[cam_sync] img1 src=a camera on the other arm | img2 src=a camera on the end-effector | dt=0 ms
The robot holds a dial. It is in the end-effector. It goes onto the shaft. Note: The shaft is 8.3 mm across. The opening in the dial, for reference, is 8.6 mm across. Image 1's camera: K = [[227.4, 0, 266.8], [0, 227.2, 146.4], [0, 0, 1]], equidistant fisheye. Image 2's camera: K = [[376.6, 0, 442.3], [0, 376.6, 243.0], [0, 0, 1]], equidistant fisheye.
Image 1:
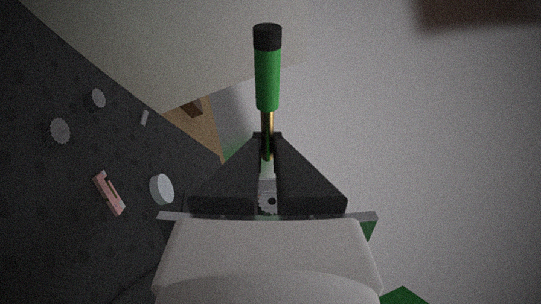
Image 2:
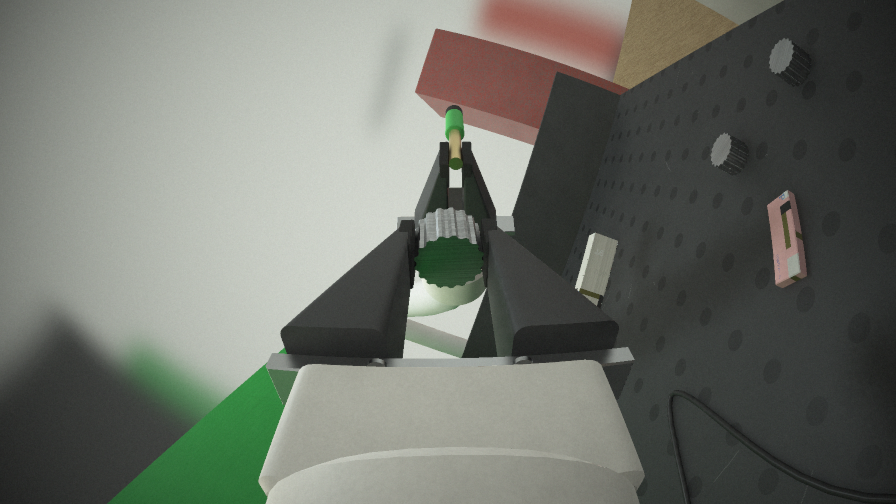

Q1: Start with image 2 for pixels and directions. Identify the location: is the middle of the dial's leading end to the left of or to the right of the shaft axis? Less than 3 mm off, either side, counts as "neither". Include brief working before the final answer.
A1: Leading end at [447, 234], shaft at [455, 163]
Gap along the axis ≈ 70.3 mm
Pushed straight on, it lands at [447, 163]
Its miss has a component of 8.0 px left
Scale that way ≈ 1.69 px/mm
Offset = 8.0 / 1.69 = 4.7 mm
Answer: left
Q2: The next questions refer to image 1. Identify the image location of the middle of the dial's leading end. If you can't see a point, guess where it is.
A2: [272, 201]
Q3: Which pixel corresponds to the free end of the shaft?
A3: [267, 157]
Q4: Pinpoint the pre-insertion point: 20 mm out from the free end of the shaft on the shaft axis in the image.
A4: [267, 172]
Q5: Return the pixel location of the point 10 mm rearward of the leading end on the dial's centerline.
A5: [271, 205]
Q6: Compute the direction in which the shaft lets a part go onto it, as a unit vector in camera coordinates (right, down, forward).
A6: [0.00, -0.67, -0.75]
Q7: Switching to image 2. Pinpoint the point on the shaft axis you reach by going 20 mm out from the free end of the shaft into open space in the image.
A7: [456, 179]
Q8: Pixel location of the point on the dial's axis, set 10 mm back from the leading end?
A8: [448, 249]
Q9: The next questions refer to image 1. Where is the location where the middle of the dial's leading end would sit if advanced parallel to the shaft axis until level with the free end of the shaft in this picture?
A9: [273, 157]
